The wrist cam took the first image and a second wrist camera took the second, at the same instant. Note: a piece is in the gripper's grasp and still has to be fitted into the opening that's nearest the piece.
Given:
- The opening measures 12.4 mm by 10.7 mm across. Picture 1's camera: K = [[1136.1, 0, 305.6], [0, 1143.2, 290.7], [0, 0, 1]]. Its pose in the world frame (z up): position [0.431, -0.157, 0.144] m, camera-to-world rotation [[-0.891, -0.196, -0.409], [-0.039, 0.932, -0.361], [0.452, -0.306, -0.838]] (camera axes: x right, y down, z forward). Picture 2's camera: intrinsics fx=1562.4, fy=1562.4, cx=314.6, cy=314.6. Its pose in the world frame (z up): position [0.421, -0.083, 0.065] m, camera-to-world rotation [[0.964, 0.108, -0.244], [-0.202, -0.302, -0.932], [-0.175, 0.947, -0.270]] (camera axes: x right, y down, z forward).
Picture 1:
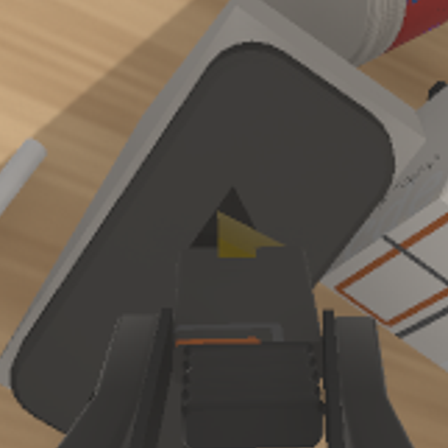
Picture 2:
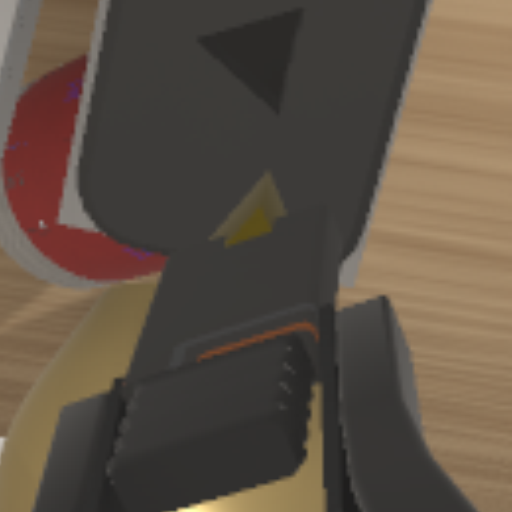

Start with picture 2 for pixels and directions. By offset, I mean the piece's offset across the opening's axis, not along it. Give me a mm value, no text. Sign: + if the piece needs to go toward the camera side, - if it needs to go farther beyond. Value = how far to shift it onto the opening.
9
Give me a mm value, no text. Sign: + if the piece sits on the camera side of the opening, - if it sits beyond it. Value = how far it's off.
-9
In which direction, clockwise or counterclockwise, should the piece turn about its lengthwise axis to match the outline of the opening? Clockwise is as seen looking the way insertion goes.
Clockwise
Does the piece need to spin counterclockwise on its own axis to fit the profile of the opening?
No
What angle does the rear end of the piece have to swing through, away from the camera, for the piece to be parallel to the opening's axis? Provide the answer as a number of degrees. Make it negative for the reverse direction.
-1
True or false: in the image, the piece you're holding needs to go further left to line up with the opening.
True
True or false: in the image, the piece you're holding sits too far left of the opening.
False
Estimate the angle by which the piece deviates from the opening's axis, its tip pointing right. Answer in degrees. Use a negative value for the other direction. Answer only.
+4
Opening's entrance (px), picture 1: [230, 229]
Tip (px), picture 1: [240, 245]
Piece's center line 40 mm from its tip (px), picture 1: [251, 405]
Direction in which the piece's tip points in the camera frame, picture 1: [-0.08, -0.43, 0.90]
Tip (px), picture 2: [260, 225]
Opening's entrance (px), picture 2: [259, 54]
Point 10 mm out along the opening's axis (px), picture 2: [257, 80]
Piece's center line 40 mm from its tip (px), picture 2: [211, 439]
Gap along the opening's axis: 27 mm
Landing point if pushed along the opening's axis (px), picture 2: [264, 134]
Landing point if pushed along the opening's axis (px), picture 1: [247, 176]
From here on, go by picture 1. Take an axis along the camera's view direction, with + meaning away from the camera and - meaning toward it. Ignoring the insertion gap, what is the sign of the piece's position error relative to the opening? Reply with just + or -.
-
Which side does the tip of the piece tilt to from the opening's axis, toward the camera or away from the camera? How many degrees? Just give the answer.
0 degrees
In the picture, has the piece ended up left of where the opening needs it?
No
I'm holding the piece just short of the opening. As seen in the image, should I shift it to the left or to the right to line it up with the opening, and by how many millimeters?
To the left, 2 mm
